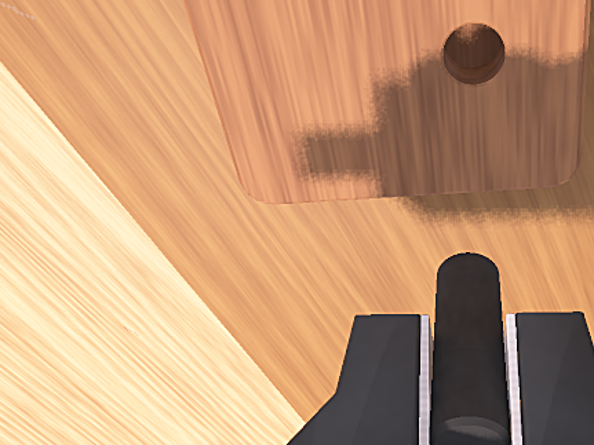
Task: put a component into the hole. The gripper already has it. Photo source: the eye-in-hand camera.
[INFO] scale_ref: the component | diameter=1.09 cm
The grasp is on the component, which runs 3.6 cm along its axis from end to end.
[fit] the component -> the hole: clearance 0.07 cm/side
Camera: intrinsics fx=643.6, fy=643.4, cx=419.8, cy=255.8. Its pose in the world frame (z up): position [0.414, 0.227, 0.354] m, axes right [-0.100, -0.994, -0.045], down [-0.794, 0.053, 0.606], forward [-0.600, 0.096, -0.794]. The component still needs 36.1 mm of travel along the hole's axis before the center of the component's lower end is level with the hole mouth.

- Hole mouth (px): (474, 55)
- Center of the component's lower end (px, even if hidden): (467, 274)
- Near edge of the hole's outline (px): (473, 23)
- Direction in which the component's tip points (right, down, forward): [0.05, -0.62, 0.78]
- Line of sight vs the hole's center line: 20 deg
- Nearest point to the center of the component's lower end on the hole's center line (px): (479, 141)
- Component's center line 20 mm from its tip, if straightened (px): (469, 357)
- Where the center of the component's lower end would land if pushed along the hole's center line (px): (465, 171)
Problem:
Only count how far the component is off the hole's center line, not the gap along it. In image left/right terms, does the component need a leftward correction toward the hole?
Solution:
No
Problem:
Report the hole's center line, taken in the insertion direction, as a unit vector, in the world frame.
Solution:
[0.00, 0.00, -1.00]
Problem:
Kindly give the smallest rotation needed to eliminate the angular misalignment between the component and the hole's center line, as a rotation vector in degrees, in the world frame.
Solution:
[0, 1, 0]
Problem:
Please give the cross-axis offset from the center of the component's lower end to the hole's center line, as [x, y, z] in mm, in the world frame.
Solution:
[25.7, -3.1, 0.0]
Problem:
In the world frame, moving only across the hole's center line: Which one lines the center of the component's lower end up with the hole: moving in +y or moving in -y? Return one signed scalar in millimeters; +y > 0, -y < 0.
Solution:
-3.1
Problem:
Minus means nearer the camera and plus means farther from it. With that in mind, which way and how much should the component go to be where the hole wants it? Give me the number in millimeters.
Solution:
-25.7 mm
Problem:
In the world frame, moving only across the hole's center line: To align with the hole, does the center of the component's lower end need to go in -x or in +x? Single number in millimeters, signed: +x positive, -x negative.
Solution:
25.7
